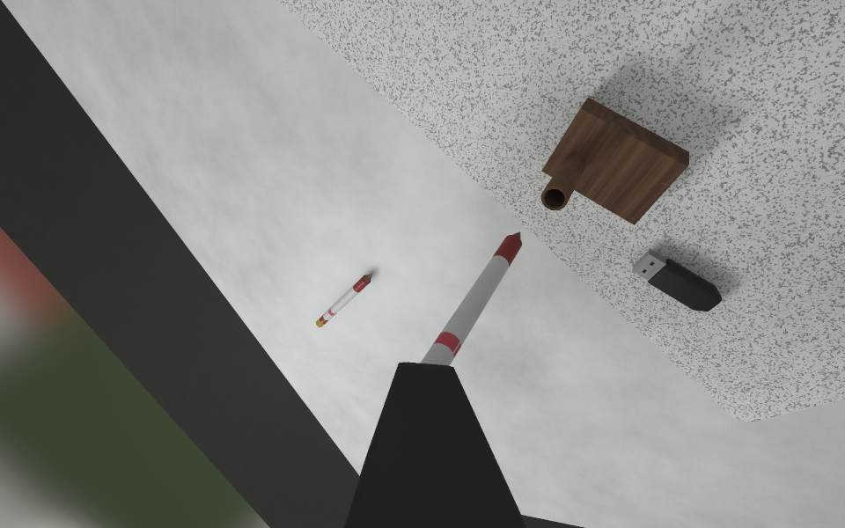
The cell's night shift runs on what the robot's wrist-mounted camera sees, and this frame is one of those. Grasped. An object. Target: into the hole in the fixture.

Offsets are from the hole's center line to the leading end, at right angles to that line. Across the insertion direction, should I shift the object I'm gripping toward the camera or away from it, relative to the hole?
I should shift it toward the camera.
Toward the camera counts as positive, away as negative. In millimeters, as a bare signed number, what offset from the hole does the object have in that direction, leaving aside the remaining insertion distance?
-22.6
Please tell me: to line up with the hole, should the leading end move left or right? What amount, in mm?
Right, 5.1 mm
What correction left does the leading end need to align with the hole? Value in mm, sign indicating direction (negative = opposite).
-5.1
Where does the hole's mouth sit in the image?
(554, 198)
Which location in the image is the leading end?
(519, 232)
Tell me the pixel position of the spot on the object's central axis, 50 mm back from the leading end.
(480, 293)
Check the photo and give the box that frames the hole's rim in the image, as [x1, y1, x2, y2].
[544, 189, 564, 207]
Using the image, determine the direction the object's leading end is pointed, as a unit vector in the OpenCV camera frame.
[0.47, -0.52, 0.72]
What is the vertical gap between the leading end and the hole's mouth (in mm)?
1.7 mm
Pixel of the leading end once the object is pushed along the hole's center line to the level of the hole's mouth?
(520, 230)
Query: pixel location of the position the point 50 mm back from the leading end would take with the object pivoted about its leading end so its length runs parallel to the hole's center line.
(480, 293)
